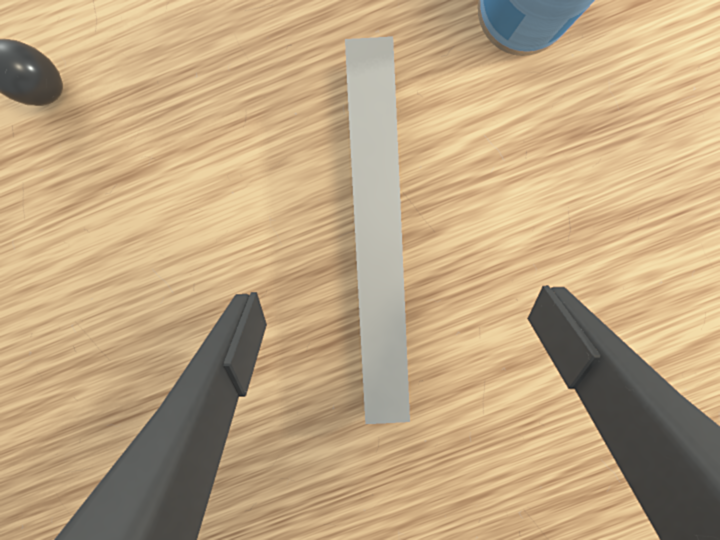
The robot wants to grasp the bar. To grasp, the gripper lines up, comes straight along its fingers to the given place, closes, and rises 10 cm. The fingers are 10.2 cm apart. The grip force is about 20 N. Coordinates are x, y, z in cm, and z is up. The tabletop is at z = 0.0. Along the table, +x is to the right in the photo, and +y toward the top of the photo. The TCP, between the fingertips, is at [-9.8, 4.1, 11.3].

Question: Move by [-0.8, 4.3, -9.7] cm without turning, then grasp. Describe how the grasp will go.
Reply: It's held firmly, and lifts cleanly.
